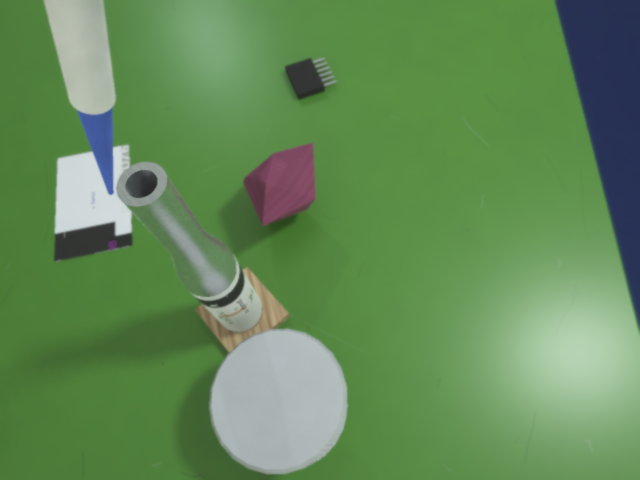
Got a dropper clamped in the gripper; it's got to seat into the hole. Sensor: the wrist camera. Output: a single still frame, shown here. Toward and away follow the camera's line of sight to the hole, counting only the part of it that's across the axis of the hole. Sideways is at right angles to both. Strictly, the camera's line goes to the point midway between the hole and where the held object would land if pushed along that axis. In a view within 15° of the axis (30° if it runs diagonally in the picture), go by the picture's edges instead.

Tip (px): (110, 192)
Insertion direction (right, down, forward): [0.06, 0.41, 0.91]
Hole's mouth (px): (141, 183)
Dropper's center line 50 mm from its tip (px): (89, 80)
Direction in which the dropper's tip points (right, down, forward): [-0.29, 0.41, 0.87]
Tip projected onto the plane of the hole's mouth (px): (120, 202)
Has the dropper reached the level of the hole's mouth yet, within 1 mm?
No
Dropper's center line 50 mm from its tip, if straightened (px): (3, 76)
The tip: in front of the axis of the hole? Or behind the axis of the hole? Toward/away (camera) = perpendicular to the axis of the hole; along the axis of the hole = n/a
In front
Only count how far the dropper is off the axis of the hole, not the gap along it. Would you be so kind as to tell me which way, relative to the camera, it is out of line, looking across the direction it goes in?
Toward the camera
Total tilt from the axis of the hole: 20°
